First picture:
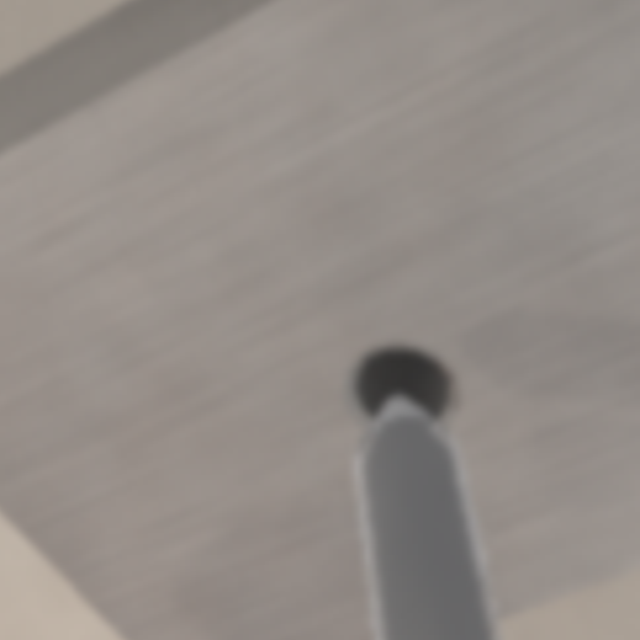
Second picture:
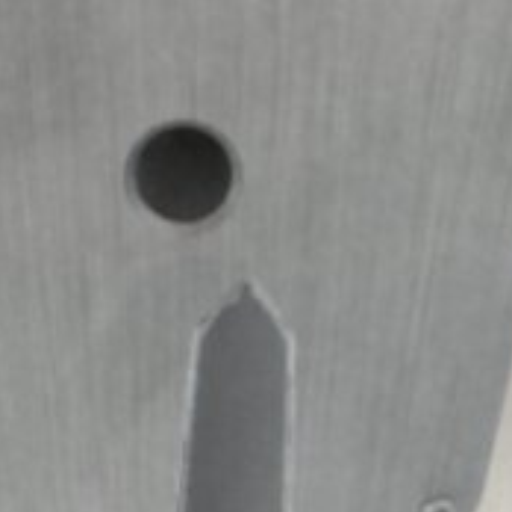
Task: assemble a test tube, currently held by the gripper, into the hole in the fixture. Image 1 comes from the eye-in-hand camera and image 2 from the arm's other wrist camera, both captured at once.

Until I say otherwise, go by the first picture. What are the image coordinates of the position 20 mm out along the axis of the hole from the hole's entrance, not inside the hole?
(387, 508)

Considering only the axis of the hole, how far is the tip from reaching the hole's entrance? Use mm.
14.1 mm

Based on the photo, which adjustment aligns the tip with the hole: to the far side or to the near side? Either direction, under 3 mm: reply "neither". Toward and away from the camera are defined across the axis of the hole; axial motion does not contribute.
Far side

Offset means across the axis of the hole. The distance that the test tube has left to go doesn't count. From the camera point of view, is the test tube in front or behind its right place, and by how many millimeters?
In front, 7.7 mm

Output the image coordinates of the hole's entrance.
(402, 396)

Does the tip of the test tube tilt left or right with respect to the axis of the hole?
Left

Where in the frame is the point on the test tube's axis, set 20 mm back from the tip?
(420, 536)

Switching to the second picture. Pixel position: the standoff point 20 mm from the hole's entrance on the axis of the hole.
(183, 275)

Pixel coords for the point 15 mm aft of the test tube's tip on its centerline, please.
(240, 389)

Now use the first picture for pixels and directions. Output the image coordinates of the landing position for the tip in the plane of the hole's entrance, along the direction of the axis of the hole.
(408, 333)

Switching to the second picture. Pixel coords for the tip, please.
(247, 286)

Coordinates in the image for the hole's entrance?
(183, 180)

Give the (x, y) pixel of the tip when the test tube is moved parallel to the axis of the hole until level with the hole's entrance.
(241, 220)

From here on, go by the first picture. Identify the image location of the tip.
(398, 408)

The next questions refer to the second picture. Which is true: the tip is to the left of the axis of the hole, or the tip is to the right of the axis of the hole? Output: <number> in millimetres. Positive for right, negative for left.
+6.1

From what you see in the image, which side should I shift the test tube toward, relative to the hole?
The left
